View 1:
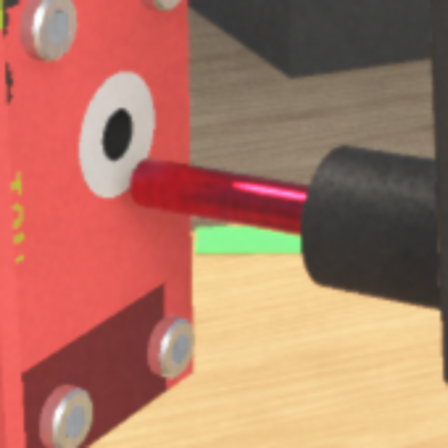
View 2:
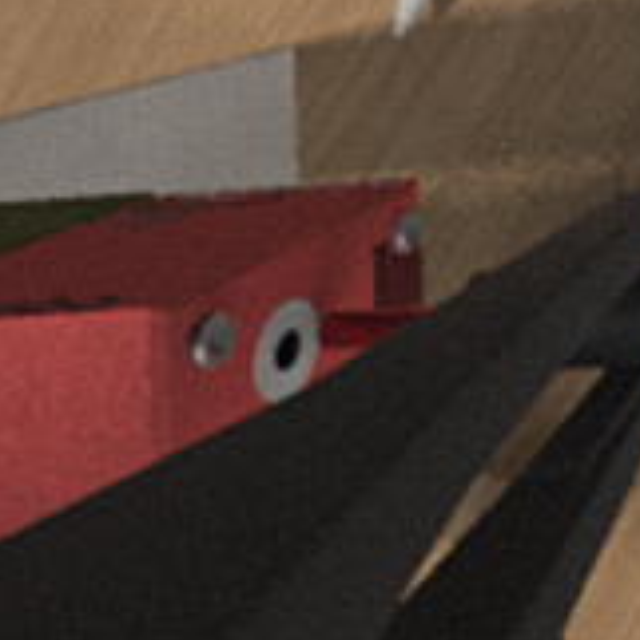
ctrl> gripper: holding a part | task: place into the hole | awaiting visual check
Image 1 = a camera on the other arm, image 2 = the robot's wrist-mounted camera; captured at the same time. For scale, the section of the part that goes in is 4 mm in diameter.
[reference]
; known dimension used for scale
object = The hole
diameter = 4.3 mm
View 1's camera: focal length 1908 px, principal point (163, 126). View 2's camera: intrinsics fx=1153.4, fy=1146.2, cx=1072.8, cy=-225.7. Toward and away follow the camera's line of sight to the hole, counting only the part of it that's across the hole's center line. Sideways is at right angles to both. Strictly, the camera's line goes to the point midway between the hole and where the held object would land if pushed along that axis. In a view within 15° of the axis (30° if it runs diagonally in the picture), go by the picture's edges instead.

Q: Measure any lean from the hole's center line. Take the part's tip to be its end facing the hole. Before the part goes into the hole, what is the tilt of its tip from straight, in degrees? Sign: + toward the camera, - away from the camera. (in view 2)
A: -2°
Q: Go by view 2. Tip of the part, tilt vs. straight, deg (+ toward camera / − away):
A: -2°
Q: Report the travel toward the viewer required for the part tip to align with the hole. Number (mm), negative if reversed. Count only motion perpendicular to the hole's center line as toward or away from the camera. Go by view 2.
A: 3.4
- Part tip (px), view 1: (138, 180)
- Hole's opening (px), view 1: (117, 134)
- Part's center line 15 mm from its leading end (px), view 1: (301, 210)
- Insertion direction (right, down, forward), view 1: [-0.83, -0.17, 0.53]
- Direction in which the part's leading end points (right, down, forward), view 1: [-0.83, -0.13, 0.54]
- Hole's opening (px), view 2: (287, 350)
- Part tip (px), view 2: (325, 331)
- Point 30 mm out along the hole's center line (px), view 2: (556, 331)
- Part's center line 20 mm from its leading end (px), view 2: (495, 321)
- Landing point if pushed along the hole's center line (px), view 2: (310, 332)
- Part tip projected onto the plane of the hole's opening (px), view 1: (121, 177)
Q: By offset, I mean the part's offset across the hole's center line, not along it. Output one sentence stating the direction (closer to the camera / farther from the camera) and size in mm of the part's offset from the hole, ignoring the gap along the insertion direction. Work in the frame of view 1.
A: The part is 1.9 mm farther from the camera.
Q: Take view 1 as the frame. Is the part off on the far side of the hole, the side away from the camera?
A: Yes
